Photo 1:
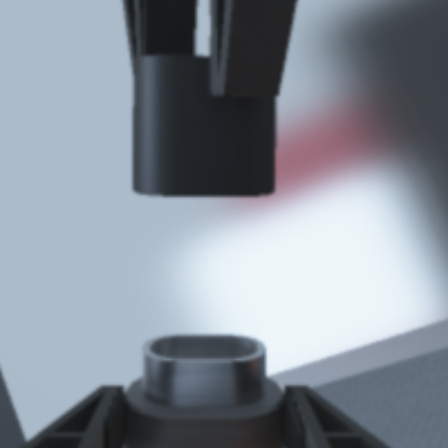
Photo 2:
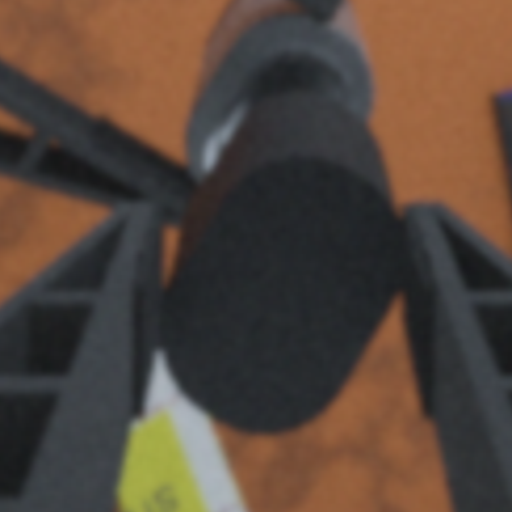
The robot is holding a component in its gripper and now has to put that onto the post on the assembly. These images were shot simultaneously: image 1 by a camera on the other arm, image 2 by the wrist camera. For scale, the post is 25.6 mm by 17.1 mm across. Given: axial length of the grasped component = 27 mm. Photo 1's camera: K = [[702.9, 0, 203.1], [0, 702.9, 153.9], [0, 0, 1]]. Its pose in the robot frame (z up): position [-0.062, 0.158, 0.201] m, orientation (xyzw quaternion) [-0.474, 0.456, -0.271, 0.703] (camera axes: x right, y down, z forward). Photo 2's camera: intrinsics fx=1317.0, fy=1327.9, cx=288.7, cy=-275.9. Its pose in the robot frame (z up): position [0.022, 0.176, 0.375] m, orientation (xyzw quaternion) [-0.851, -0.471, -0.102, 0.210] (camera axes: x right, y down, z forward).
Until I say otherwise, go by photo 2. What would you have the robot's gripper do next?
It's lined up and straight, so slide it straight on.

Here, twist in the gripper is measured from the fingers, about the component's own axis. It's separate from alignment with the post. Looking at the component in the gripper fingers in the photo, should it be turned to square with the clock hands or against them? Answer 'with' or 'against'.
against

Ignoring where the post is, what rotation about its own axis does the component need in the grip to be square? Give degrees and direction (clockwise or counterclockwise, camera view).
32° counterclockwise

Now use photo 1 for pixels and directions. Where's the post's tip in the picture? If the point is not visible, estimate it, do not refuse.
(204, 346)

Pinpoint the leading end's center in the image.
(203, 191)

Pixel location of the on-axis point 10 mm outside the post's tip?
(204, 299)

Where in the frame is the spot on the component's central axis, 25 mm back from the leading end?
(205, 69)

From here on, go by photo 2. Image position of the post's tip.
(280, 135)

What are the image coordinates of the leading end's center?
(282, 207)

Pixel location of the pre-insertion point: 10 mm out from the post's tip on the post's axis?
(280, 154)

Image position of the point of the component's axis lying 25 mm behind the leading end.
(283, 288)

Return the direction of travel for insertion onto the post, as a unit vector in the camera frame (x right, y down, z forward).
[-0.01, 0.04, 1.00]

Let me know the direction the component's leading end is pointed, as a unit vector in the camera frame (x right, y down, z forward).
[-0.01, 0.03, 1.00]

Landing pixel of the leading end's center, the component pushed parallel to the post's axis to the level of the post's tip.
(281, 135)

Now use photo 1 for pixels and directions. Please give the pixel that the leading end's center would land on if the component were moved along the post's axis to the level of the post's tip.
(203, 346)

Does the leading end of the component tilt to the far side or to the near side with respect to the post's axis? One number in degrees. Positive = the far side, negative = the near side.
0
